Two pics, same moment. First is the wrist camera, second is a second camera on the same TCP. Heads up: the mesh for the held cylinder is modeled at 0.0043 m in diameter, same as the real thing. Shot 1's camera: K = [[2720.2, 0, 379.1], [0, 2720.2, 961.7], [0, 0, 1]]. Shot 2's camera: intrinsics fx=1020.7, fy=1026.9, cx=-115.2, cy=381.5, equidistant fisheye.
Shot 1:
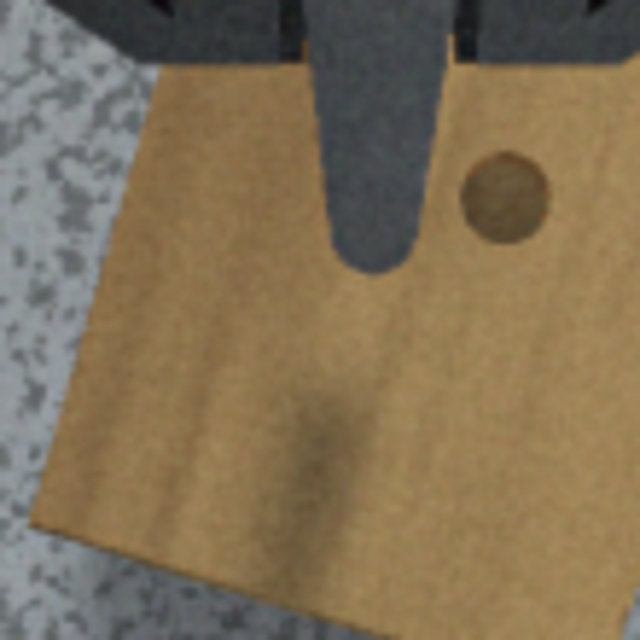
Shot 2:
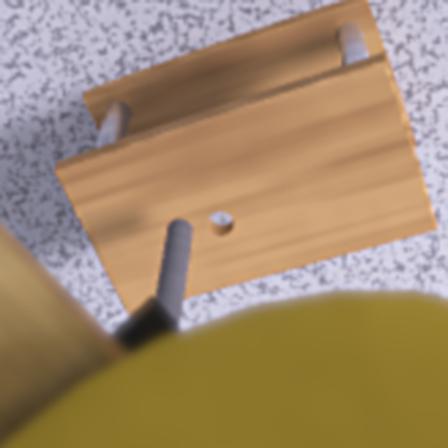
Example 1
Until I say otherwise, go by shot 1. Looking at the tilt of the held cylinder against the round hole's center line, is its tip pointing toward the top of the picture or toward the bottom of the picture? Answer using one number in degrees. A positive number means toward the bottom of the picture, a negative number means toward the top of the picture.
0.4

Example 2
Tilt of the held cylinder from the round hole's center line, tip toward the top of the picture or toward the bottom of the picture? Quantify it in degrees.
down, 0.4 deg

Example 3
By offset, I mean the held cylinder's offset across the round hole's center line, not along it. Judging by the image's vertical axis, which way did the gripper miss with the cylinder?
Down

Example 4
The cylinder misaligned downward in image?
Yes

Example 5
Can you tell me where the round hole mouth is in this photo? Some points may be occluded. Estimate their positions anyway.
[505, 198]

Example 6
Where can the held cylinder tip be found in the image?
[373, 230]

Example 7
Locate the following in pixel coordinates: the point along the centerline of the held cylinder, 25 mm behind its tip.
[375, 155]

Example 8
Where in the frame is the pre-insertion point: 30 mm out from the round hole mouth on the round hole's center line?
[542, 107]

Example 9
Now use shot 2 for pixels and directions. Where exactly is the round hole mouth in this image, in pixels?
[220, 224]

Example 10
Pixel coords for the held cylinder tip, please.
[180, 229]

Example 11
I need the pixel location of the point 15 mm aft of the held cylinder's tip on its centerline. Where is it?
[172, 280]

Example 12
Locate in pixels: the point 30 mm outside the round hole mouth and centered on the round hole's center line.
[208, 329]

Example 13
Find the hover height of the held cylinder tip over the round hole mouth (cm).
0.85 cm

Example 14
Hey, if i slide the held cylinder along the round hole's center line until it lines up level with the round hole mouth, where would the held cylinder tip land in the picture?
[184, 203]

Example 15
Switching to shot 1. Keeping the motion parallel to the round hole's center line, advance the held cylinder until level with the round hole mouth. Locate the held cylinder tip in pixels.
[373, 248]
